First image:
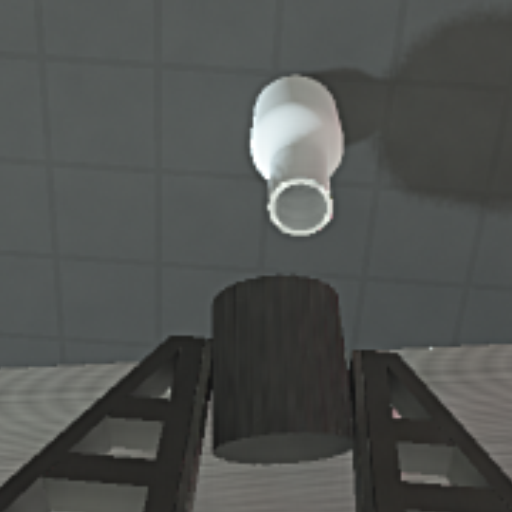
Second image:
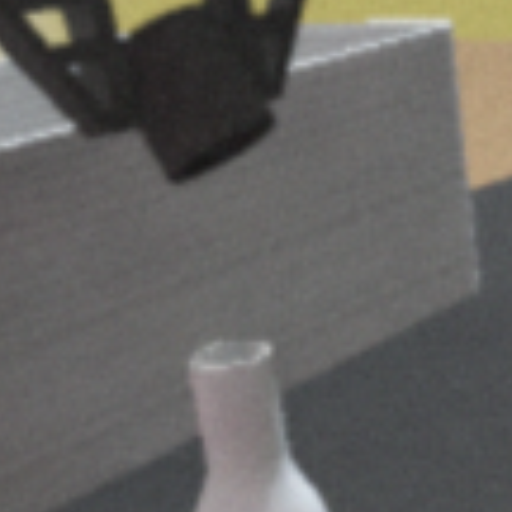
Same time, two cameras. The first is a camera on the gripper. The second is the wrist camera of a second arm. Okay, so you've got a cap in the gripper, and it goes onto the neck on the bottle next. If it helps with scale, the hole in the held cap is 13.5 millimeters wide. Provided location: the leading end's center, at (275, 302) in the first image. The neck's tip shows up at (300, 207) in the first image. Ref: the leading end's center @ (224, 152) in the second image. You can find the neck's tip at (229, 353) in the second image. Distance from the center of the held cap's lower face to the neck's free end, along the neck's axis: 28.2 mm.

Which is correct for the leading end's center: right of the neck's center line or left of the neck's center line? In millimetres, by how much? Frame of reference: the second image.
3.9 mm right
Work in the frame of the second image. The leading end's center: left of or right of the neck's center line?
right
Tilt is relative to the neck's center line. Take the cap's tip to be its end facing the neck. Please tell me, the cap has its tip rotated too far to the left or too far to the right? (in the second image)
Too far to the right.
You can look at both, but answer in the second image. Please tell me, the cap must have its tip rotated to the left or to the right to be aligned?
To the left.
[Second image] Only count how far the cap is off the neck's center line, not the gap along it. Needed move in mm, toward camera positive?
1.9 mm
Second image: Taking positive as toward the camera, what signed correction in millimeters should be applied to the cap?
+1.9 mm
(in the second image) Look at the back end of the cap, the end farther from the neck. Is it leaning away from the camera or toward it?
Away
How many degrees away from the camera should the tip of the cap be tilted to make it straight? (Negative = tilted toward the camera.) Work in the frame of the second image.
22°
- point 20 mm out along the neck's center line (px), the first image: (304, 273)
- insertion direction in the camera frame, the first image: [0.03, -0.36, 0.93]
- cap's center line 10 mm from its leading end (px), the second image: (186, 89)
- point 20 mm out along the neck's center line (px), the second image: (206, 217)
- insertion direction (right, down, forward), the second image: [0.10, 0.92, 0.38]
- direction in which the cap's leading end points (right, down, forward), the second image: [0.51, 0.86, 0.07]
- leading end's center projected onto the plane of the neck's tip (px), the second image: (256, 345)
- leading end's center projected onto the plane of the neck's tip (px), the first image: (277, 202)
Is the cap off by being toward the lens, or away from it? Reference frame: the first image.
Toward the lens, 1.1 mm.
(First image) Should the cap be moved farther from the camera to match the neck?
Yes
